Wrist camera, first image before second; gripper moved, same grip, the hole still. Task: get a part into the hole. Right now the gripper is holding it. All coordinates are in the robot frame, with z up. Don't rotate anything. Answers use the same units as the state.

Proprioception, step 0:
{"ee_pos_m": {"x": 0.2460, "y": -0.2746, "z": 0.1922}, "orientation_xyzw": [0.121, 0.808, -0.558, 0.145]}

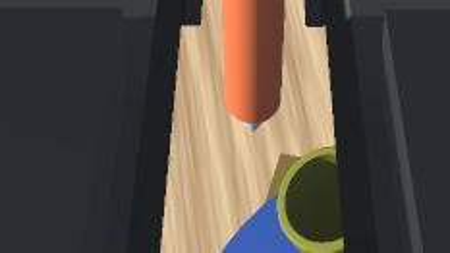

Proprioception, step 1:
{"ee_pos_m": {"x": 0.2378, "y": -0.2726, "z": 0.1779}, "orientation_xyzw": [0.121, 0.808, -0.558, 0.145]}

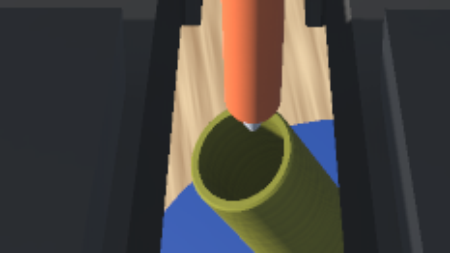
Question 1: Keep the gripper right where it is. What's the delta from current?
{"x": 0.0000, "y": 0.0000, "z": 0.0000}

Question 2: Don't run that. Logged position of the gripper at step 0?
{"x": 0.2460, "y": -0.2746, "z": 0.1922}

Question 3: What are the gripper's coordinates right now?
{"x": 0.2378, "y": -0.2726, "z": 0.1779}
